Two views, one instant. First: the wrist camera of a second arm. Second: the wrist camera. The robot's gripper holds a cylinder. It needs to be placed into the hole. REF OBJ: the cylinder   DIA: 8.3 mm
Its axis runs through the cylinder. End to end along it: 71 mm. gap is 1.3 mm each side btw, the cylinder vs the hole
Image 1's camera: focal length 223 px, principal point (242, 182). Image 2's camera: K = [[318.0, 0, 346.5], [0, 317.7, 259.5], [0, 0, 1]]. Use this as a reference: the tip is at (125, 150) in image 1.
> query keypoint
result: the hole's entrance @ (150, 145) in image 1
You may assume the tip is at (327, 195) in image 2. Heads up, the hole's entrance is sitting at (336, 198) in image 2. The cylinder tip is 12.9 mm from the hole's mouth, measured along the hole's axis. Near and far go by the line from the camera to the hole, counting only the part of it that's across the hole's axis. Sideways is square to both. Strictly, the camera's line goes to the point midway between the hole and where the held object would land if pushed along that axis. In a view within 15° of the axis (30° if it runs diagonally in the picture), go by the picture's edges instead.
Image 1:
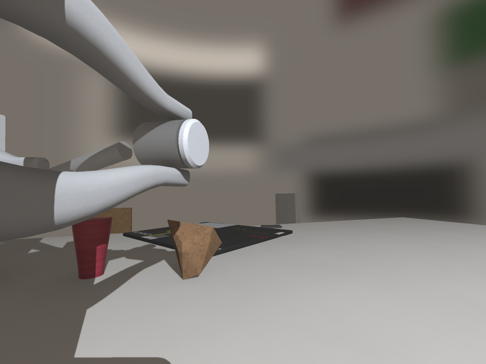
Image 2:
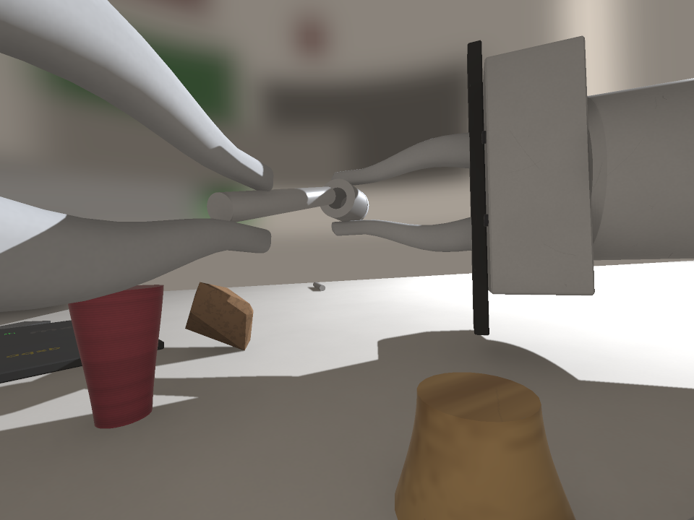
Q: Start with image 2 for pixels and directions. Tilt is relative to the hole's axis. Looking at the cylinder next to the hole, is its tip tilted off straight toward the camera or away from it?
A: Its tip is tilted off away from the camera.
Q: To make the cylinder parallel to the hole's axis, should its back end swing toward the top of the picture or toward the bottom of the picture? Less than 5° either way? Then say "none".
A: up
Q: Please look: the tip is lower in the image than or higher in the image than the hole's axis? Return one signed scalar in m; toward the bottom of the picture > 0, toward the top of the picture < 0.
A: 0.0011
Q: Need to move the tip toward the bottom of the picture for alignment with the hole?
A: no
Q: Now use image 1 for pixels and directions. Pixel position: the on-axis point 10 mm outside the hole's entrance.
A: (131, 146)
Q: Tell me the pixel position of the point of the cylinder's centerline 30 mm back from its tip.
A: (76, 167)
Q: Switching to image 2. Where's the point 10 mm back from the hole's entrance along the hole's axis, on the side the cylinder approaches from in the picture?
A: (328, 193)
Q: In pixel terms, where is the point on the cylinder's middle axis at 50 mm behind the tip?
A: (266, 203)
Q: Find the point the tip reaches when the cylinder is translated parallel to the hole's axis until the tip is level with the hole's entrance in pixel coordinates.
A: (338, 201)
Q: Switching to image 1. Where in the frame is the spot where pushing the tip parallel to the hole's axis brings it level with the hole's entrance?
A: (148, 149)
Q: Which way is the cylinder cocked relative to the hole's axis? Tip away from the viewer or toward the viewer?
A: away
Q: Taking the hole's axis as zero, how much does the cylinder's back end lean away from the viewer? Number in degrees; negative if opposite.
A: -4
